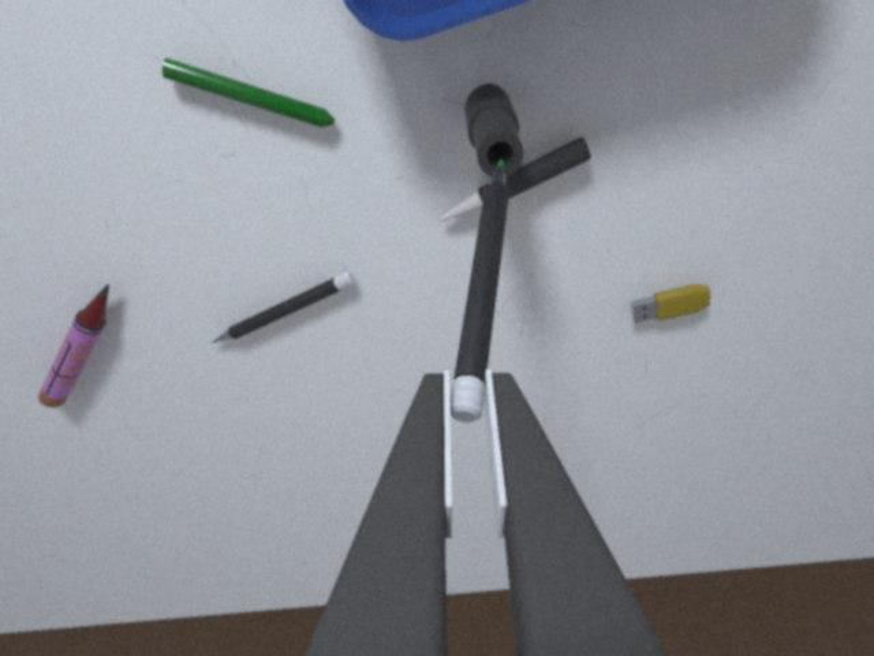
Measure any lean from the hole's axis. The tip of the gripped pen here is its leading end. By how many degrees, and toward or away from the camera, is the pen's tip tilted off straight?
15 degrees, toward the camera.

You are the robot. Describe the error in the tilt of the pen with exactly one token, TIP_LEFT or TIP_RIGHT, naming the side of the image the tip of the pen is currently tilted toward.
TIP_RIGHT

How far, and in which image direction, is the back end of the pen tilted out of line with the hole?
14° to the left
